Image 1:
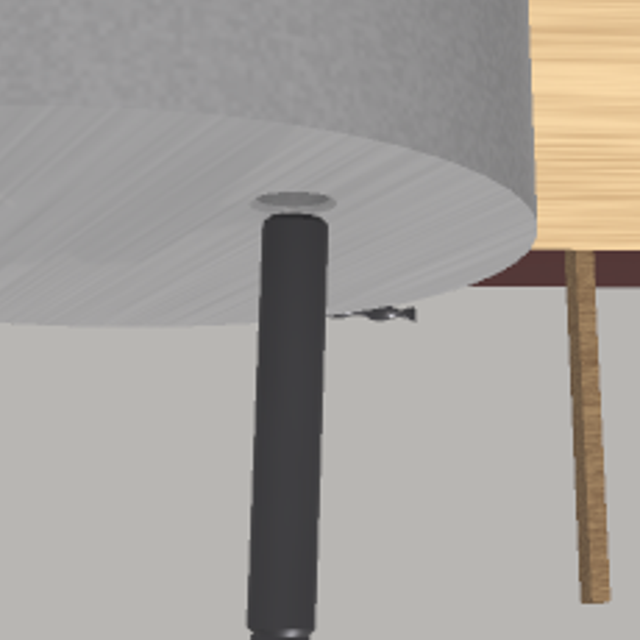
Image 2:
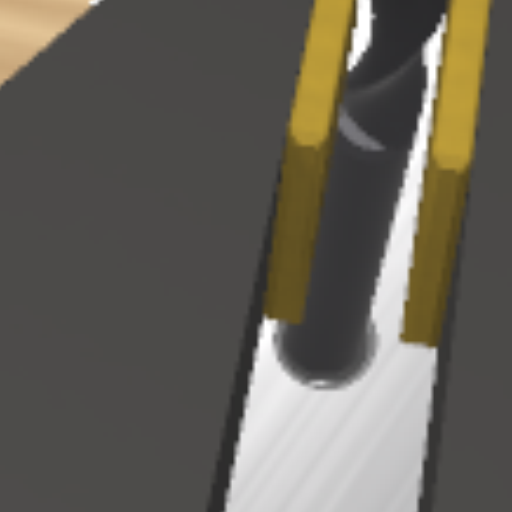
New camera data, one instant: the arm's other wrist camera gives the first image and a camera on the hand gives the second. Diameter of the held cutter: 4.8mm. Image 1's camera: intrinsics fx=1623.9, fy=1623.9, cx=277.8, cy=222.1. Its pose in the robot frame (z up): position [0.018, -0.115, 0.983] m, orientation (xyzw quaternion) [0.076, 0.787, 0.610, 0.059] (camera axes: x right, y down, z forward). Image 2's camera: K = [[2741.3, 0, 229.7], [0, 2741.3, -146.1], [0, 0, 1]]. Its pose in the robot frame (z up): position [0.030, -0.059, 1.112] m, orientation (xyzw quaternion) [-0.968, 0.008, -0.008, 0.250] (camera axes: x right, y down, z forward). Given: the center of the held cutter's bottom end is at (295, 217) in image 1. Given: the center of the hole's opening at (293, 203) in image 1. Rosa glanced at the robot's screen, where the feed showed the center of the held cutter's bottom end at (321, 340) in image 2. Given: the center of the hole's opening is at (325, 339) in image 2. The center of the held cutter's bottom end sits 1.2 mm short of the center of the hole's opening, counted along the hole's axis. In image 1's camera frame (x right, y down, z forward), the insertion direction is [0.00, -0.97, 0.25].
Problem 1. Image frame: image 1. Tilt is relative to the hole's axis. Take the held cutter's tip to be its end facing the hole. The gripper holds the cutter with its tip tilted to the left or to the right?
The tip is tilted to the right.
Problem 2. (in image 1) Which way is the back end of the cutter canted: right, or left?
It's canted left.
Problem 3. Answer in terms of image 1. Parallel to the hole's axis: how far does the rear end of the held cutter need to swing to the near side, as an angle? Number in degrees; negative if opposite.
5
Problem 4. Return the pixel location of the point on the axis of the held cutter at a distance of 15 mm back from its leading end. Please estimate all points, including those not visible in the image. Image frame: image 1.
(288, 429)
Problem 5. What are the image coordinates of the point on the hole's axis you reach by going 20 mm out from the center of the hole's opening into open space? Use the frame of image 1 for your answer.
(293, 485)
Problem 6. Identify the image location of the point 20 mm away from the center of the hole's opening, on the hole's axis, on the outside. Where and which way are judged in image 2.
(341, 218)
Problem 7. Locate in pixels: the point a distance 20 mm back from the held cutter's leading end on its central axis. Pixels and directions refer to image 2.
(355, 193)
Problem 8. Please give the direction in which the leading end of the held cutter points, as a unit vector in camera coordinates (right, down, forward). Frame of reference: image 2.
[-0.06, 0.55, 0.83]
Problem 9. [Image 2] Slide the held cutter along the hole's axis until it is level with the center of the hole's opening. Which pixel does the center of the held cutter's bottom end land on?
(321, 347)
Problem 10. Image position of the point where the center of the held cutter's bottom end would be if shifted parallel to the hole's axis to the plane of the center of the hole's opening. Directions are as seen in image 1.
(295, 201)
